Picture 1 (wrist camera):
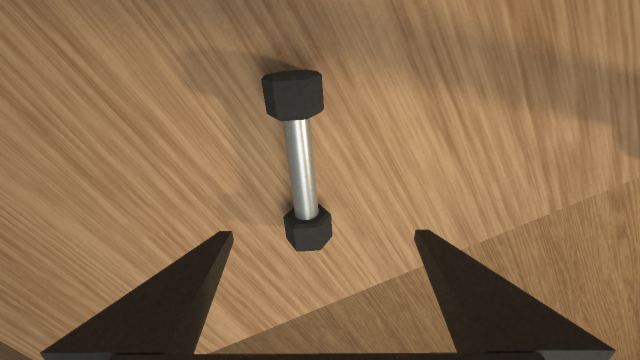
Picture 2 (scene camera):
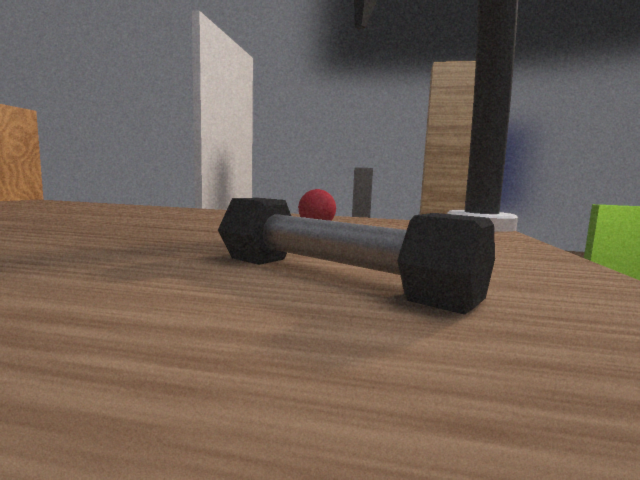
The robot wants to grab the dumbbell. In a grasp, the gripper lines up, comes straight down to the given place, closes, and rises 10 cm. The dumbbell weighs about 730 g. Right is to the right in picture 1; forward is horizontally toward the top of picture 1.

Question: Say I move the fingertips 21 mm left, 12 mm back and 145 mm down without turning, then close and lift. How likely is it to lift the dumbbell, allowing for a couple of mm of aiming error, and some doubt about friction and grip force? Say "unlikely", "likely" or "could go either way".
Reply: could go either way

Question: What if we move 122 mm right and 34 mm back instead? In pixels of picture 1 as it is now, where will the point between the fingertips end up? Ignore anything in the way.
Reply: (580, 292)

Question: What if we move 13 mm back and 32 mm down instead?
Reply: (323, 216)

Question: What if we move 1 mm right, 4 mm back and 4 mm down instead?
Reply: (326, 235)

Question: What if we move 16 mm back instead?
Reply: (323, 262)

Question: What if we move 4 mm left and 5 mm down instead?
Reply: (314, 227)

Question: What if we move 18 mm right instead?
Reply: (367, 234)

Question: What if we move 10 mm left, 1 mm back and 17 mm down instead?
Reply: (302, 213)

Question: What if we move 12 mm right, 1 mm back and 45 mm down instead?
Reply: (344, 186)
